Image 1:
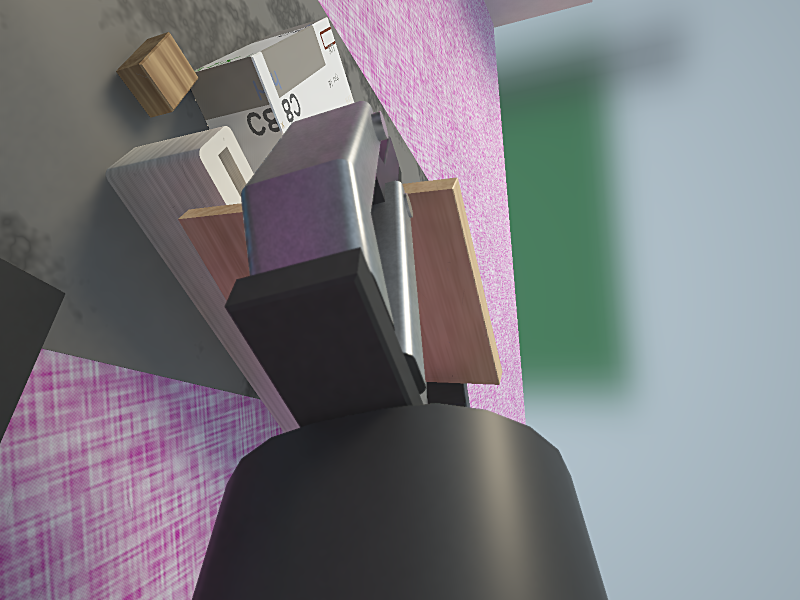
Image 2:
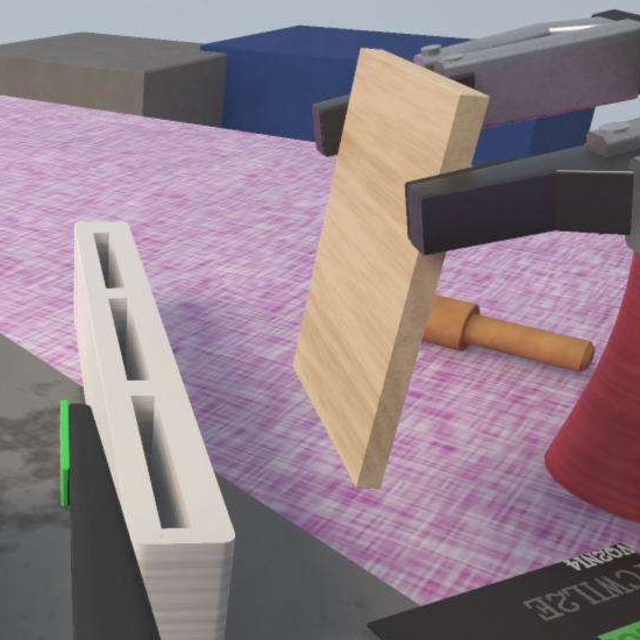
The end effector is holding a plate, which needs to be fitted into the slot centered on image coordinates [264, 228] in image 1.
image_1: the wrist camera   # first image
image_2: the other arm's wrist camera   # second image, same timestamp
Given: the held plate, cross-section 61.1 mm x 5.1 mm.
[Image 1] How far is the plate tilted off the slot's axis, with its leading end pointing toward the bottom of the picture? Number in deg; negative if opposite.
-3

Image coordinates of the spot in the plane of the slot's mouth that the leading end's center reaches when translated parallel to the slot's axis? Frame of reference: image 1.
(212, 302)

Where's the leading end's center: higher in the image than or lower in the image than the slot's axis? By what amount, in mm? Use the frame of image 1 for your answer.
Lower, 22 mm

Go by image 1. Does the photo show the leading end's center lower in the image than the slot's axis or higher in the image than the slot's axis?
Lower

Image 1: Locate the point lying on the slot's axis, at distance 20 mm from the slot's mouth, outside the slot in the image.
(311, 221)

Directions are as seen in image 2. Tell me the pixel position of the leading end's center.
(331, 421)

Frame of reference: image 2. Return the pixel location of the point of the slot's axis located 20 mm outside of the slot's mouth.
(162, 377)

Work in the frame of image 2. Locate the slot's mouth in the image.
(157, 454)

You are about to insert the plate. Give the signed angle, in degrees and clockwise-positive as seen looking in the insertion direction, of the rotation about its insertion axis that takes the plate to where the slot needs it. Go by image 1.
-2°

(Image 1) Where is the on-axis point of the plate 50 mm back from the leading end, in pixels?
(379, 296)

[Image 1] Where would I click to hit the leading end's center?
(233, 300)

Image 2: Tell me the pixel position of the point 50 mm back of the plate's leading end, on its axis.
(382, 209)

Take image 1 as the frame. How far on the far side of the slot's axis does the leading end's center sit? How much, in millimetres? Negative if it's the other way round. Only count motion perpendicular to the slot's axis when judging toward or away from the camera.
-34

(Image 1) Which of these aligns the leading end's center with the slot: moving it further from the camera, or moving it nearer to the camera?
Further

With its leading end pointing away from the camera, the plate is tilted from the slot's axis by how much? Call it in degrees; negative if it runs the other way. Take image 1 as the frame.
4

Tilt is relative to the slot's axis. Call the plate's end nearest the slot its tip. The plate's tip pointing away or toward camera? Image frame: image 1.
away

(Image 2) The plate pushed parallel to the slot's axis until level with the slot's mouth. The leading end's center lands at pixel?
(326, 450)

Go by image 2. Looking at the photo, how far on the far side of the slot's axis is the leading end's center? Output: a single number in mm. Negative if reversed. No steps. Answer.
10

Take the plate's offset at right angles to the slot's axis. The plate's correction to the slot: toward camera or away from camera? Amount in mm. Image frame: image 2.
Toward camera, 10 mm.
